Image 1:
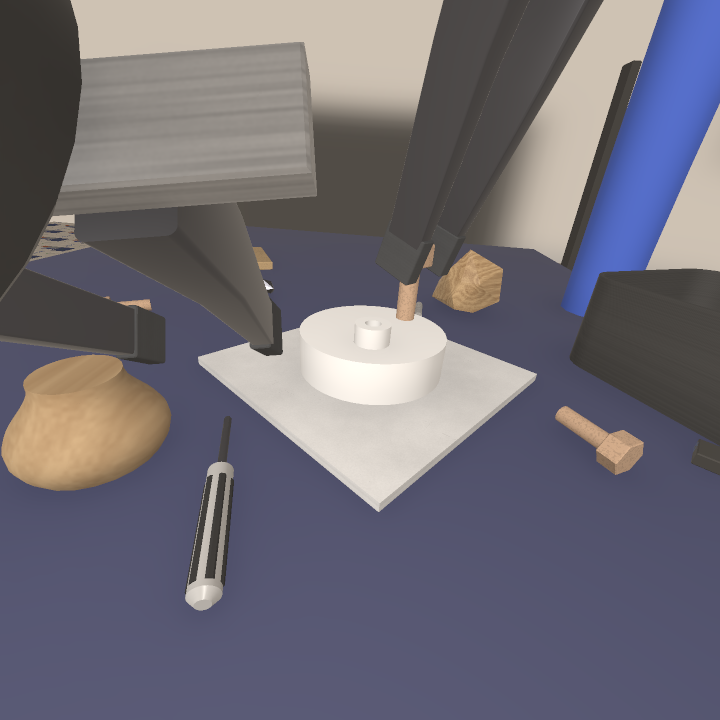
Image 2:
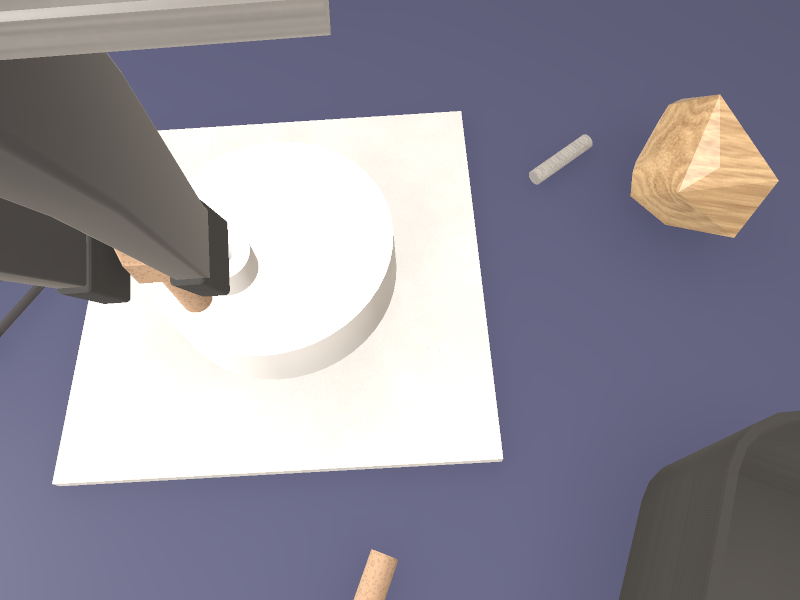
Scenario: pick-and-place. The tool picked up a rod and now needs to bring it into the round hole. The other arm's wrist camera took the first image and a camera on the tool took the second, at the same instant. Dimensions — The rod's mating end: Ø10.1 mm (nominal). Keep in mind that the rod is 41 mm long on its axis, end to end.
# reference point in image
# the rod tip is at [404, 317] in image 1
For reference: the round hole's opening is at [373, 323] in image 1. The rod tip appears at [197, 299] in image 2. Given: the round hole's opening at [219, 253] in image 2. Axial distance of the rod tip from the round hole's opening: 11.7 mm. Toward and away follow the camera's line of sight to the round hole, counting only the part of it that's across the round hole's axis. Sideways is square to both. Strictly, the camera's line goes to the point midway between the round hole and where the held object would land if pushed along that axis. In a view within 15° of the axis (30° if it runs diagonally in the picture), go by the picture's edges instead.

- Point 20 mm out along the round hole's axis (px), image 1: [375, 291]
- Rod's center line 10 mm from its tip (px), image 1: [406, 300]
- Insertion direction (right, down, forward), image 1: [-0.06, 0.89, 0.46]
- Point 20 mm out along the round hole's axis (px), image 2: [201, 224]
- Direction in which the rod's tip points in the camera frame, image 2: [0.04, 0.43, 0.90]
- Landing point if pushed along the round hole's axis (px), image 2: [209, 313]
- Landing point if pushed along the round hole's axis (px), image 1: [402, 336]
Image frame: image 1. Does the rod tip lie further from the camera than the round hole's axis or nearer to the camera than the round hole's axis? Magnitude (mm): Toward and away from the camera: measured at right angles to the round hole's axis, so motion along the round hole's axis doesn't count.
Nearer, 16.5 mm
